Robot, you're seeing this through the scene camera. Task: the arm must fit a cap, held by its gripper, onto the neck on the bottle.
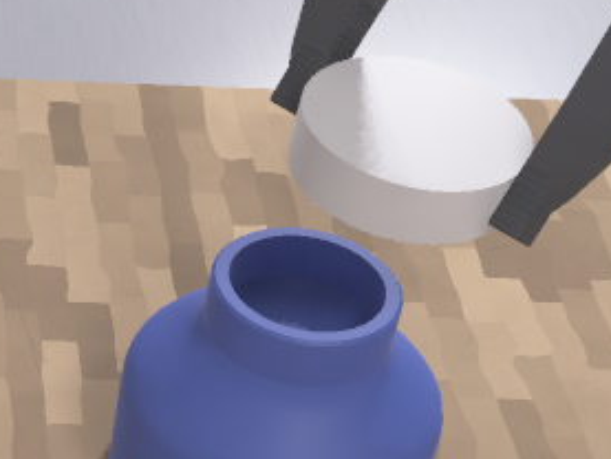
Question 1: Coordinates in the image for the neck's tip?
(307, 282)

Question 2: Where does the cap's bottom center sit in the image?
(399, 174)

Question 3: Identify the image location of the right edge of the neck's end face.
(399, 303)

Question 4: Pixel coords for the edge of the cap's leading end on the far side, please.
(413, 114)

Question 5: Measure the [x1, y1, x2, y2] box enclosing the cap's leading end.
[286, 108, 512, 245]

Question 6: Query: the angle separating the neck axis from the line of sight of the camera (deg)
54°

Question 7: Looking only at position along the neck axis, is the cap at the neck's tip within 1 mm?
No

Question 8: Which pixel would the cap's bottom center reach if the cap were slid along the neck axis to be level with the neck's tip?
(361, 317)

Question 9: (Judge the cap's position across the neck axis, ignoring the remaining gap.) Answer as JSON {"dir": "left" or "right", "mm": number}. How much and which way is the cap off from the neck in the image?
{"dir": "right", "mm": 15}

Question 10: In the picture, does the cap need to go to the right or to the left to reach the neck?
It needs to go to the left.

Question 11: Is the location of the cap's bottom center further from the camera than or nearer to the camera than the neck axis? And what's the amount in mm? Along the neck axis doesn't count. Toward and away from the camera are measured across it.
Nearer, 9 mm

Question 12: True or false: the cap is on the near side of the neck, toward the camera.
True
